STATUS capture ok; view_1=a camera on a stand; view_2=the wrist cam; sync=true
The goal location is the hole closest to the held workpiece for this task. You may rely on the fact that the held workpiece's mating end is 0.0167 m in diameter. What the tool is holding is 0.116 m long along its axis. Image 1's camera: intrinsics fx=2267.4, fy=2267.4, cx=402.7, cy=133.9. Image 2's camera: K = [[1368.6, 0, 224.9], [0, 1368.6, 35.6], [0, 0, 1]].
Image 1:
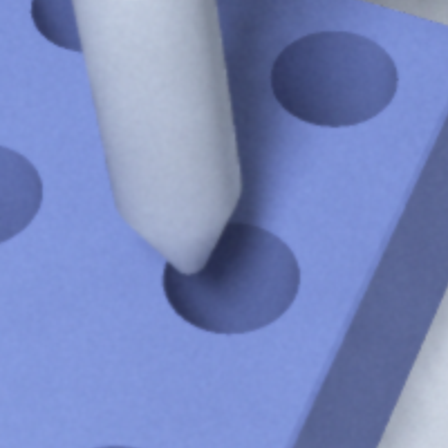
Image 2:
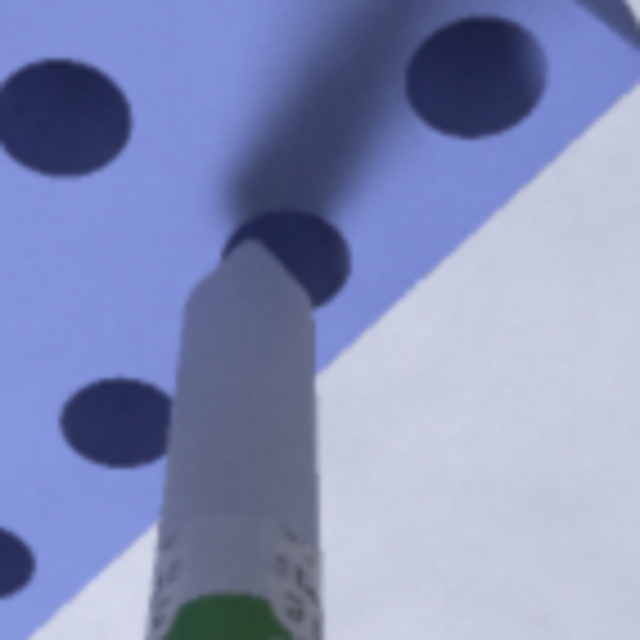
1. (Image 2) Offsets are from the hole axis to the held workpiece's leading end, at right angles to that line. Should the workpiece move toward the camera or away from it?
away

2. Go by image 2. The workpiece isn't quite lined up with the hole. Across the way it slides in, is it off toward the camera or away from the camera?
toward

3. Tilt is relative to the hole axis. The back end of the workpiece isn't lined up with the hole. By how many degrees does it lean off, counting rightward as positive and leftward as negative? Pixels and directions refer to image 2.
-3°

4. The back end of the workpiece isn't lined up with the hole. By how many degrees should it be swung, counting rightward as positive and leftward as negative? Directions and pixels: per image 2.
+3°

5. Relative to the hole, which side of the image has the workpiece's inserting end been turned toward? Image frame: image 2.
Right

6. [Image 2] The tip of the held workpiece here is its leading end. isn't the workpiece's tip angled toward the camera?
no

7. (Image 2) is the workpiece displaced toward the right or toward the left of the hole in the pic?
toward the left
